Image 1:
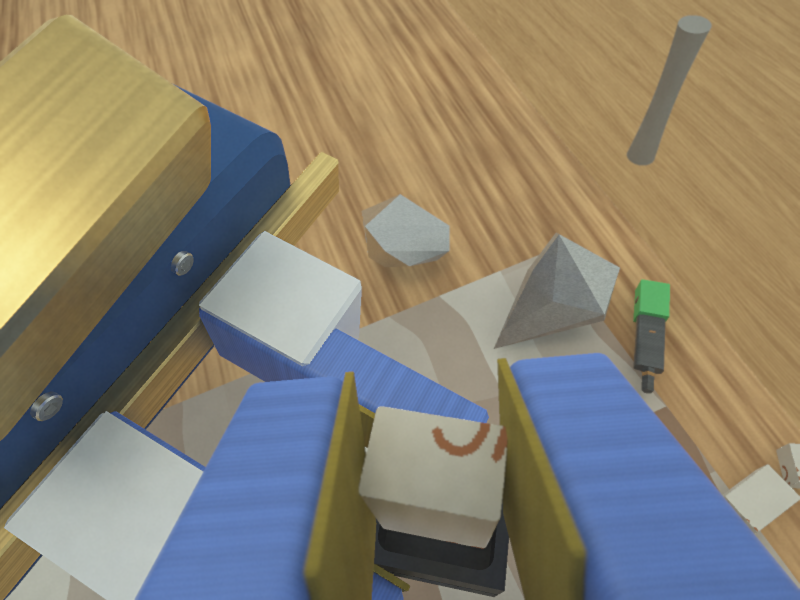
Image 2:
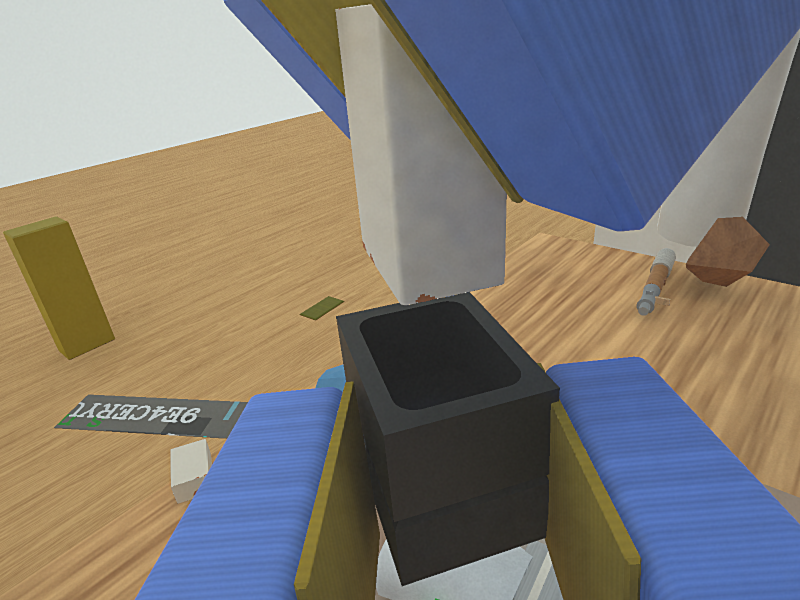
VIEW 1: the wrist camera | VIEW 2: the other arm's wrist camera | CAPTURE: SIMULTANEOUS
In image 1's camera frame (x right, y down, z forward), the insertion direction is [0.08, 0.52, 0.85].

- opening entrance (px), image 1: [439, 515]
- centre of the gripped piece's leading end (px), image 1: [438, 501]
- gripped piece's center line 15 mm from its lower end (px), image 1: [436, 478]
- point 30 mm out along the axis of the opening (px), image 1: [435, 470]
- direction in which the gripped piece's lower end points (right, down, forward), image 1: [0.08, 0.52, 0.85]
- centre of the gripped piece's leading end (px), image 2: [427, 262]
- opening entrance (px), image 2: [433, 347]
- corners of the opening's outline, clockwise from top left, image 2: [355, 320], [457, 298], [529, 380], [399, 415]
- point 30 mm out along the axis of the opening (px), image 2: [418, 58]
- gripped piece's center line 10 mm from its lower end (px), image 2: [422, 167]
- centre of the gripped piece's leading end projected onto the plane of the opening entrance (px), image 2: [431, 347]
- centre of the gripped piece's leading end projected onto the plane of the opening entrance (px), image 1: [439, 514]
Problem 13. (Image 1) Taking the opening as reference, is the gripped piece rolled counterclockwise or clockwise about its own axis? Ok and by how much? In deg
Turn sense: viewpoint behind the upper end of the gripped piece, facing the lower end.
0°
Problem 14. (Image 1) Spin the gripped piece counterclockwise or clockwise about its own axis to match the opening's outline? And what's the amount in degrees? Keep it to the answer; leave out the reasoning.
0°
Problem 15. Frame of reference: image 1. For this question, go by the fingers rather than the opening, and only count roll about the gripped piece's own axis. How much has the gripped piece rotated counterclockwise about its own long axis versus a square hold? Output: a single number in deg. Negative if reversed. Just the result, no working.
-15
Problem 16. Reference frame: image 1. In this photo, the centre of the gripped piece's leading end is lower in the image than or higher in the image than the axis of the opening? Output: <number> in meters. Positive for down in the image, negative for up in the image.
-0.0002
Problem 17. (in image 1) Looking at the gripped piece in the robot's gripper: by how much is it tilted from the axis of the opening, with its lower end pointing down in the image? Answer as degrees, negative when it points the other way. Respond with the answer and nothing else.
0
